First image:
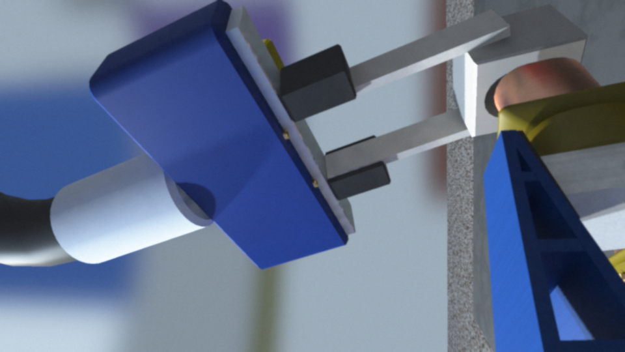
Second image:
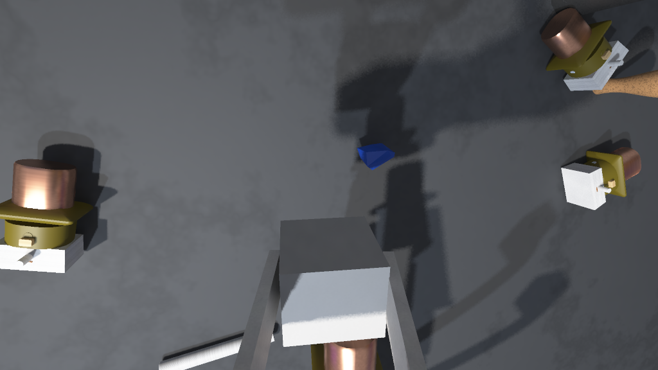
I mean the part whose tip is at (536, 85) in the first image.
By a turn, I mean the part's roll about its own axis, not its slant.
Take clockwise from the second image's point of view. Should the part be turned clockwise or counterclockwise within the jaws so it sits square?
counterclockwise
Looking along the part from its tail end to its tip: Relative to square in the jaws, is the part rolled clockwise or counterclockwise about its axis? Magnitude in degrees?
counterclockwise, 15°
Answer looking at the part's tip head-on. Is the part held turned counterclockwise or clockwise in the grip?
clockwise
